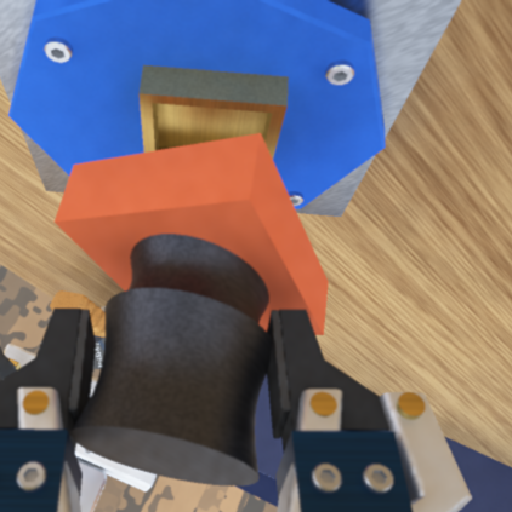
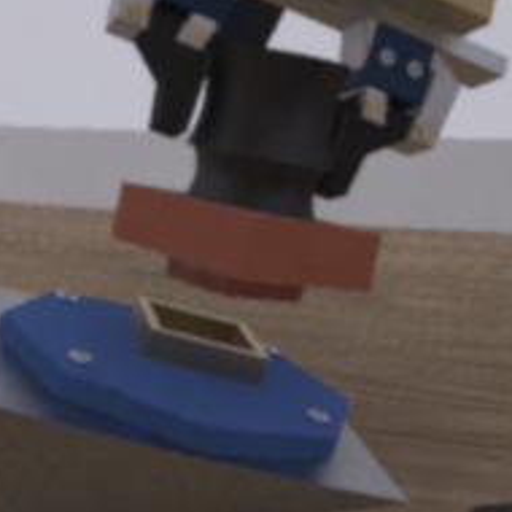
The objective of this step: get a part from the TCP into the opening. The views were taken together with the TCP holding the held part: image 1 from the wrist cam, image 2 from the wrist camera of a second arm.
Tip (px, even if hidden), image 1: [216, 205]
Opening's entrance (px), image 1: [209, 143]
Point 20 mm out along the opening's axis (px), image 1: [201, 221]
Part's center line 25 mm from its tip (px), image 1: [197, 301]
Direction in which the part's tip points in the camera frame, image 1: [0.19, -0.88, 0.44]
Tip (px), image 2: [232, 290]
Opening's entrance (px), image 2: [201, 326]
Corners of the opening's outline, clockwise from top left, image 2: [147, 300], [237, 324], [257, 353], [160, 328]
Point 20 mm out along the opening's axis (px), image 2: [225, 252]
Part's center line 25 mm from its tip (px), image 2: [252, 190]
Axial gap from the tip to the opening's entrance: 12 mm
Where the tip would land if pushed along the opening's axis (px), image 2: [216, 336]
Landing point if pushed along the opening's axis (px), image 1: [220, 159]
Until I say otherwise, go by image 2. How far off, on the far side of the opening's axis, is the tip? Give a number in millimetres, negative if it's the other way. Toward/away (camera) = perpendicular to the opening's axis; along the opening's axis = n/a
-5
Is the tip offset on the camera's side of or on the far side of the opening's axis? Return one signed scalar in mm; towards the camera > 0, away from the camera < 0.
5
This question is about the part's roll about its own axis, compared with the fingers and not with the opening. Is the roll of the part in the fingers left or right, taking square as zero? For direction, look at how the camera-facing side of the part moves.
Right
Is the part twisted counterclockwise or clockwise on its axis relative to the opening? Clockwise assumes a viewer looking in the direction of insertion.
Counterclockwise
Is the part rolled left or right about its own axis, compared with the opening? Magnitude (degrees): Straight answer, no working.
26.3 degrees right
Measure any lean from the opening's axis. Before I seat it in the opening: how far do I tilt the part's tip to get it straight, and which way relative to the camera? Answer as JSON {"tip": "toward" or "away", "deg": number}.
{"tip": "away", "deg": 4.5}
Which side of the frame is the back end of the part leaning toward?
Left
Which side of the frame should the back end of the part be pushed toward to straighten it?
Right
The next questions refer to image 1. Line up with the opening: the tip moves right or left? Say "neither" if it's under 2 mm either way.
Left
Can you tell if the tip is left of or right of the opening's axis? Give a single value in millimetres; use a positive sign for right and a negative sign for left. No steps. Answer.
3
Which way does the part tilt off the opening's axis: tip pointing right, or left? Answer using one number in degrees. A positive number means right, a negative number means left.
5.4
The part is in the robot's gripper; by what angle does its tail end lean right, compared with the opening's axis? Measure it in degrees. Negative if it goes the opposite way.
-5.4
